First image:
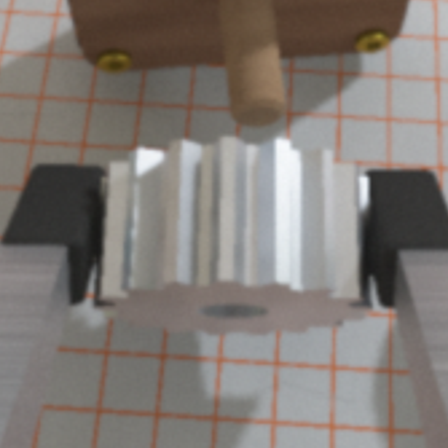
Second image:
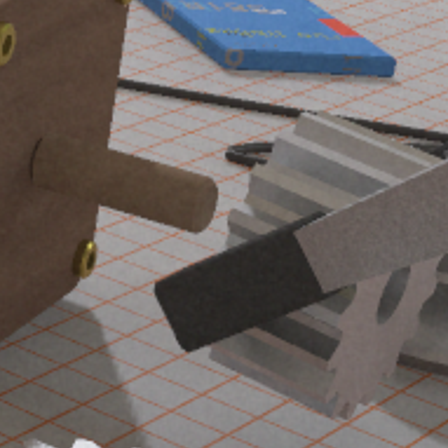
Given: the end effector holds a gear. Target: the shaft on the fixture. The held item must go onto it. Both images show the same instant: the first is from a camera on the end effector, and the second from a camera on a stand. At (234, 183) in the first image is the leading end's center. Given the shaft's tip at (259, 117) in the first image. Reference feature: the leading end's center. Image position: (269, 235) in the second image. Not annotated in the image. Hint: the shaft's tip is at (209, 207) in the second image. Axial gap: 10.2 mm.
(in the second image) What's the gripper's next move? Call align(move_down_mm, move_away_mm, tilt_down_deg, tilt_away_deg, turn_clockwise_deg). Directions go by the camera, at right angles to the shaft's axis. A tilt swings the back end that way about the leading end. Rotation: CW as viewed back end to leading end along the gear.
align(-1.5, 4.3, -8, 4, 0)
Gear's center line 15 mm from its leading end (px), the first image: (233, 288)
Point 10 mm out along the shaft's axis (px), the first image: (266, 179)
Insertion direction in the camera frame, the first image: [-0.10, -0.86, 0.51]
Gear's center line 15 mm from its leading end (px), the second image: (371, 281)
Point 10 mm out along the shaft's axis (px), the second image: (278, 227)
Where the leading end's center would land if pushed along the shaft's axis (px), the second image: (198, 215)
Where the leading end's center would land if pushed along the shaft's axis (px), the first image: (228, 119)
